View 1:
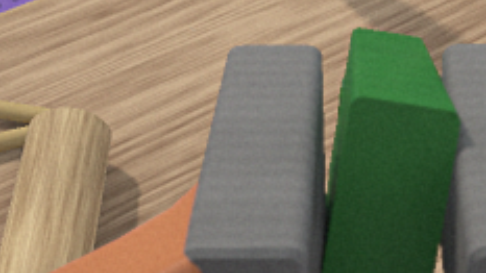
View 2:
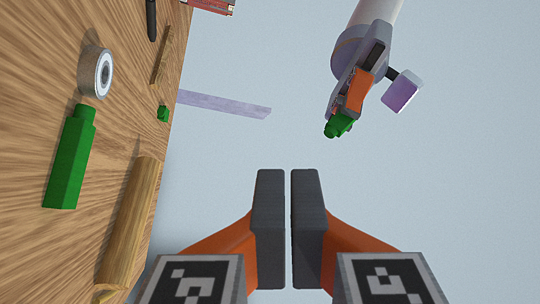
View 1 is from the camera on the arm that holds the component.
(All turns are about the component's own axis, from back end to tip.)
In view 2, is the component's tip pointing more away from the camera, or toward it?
toward
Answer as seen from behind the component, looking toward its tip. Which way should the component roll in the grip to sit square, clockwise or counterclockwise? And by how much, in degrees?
counterclockwise, 10°
